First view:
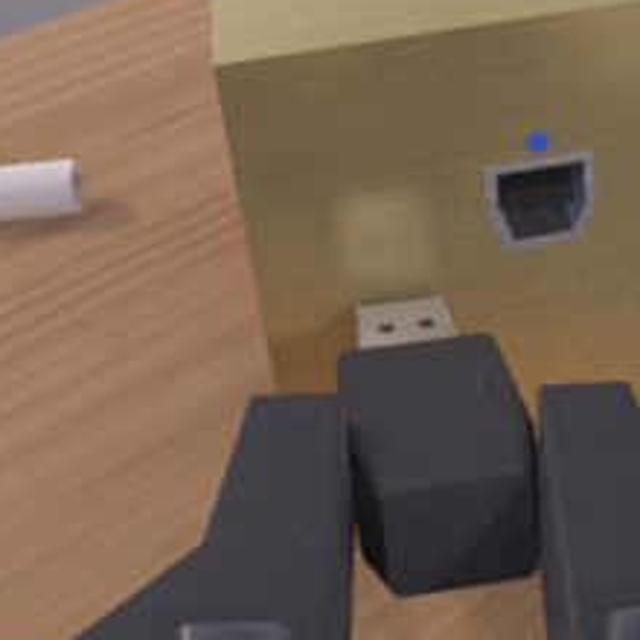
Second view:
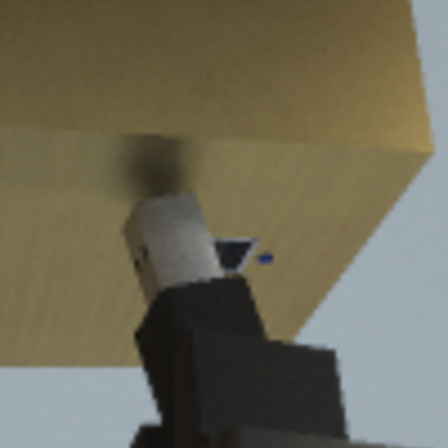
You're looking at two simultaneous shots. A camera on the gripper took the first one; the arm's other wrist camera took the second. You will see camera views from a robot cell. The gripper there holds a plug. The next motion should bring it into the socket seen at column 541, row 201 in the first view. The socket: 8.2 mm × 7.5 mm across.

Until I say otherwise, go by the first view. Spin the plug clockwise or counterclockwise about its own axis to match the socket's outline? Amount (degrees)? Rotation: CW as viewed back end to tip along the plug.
3° counterclockwise
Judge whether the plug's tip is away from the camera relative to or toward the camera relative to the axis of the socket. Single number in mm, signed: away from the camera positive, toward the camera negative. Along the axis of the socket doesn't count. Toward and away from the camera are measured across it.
8.5
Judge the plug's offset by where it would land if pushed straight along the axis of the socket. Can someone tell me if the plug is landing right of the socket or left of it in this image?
It's landing left of it.
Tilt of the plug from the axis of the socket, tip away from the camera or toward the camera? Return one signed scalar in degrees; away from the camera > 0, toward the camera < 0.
14
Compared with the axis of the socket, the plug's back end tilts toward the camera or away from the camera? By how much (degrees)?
14° toward
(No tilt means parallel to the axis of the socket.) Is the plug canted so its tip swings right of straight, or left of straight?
Left
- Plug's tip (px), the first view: [402, 337]
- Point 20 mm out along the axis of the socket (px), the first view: [600, 338]
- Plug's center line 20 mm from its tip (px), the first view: [433, 442]
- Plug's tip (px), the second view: [156, 210]
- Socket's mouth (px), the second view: [216, 255]
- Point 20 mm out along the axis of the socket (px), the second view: [229, 400]
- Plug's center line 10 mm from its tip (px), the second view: [182, 288]
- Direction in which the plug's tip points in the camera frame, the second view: [-0.31, -0.92, 0.23]
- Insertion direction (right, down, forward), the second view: [-0.08, -0.94, 0.32]
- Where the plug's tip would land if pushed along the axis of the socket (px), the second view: [154, 195]
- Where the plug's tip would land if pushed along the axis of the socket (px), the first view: [399, 324]
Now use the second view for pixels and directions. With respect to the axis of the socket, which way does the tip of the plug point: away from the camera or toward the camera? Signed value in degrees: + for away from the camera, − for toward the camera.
-5
